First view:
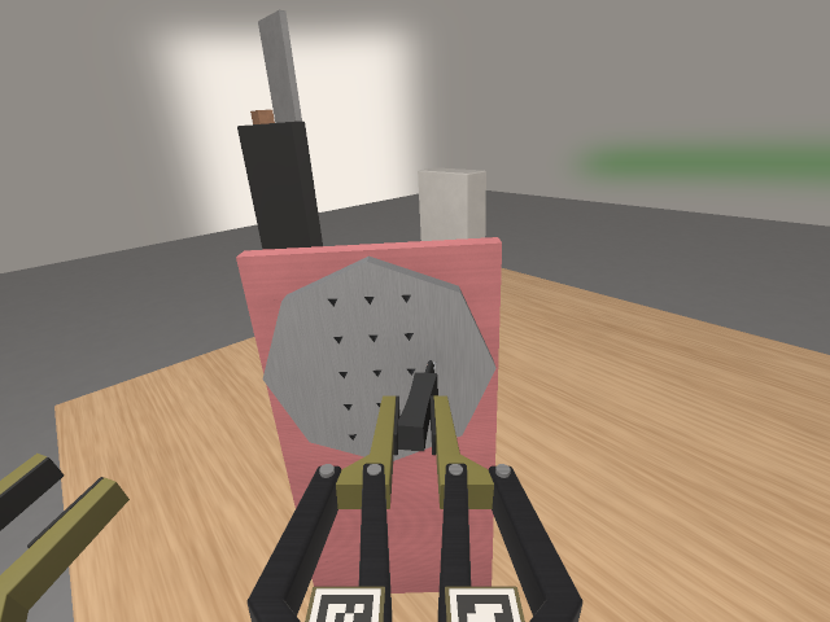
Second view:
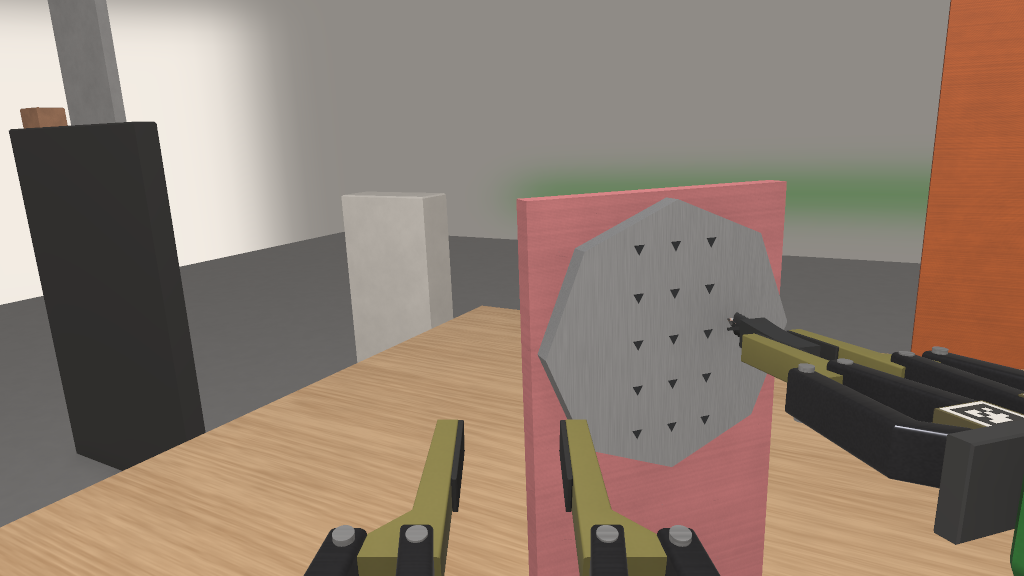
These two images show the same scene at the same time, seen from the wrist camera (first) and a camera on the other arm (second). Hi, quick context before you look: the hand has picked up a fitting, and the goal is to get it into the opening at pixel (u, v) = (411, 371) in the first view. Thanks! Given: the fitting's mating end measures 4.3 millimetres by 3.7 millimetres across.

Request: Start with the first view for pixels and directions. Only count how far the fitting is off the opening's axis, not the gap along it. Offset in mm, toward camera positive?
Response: 5 mm
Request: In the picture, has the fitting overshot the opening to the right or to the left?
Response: It has overshot to the right.
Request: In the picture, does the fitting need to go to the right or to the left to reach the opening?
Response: It needs to go to the left.
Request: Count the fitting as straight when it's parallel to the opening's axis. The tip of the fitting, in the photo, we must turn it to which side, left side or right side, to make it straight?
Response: left
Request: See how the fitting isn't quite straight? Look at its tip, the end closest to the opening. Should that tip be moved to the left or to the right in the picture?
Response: Left
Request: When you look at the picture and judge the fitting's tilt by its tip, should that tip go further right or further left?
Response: The tip should go further left.
